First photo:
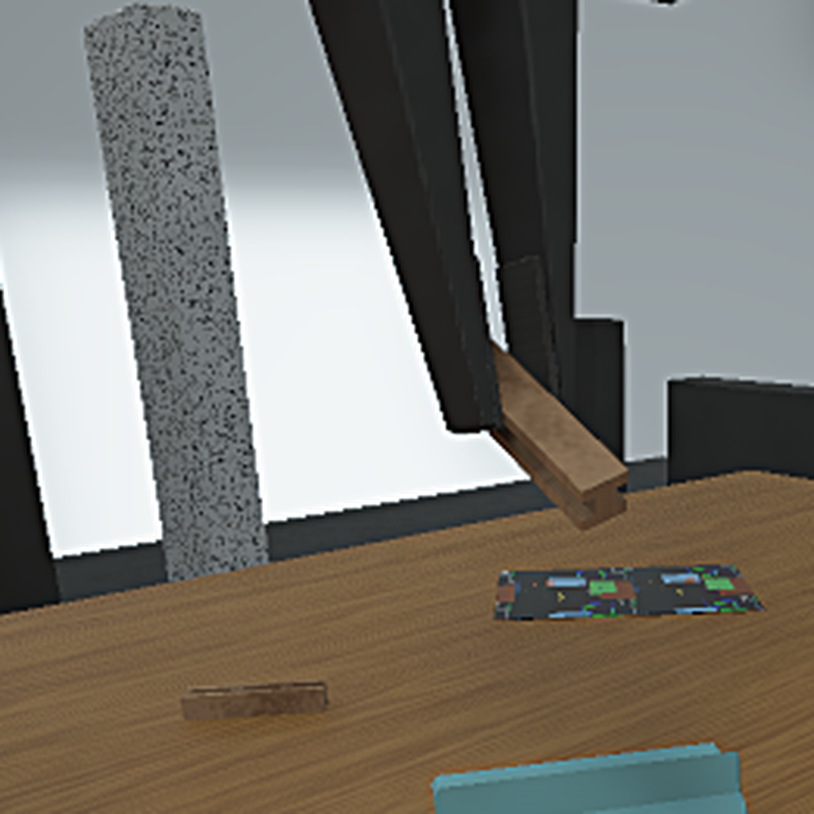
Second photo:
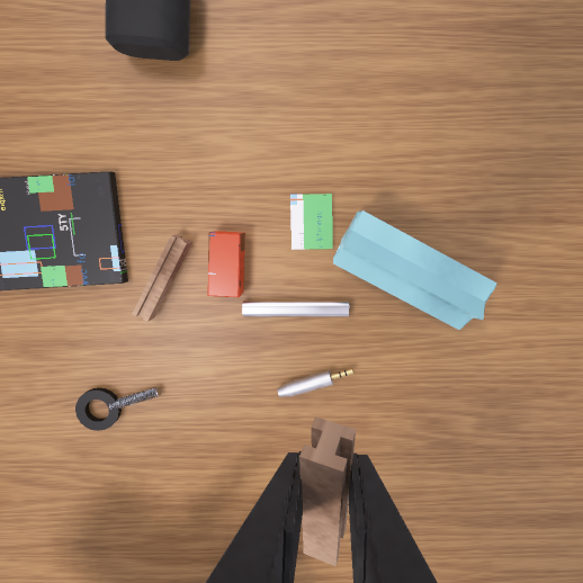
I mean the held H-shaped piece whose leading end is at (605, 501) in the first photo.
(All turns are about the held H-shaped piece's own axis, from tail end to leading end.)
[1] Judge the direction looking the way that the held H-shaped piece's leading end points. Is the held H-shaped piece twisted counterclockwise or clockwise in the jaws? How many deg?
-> clockwise, 17°
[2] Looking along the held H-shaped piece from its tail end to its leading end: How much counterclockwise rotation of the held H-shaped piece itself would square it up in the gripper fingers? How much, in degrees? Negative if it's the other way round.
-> 17
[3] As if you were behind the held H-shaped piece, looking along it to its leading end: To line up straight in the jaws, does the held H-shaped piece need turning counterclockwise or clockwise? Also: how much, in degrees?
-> counterclockwise, 17°
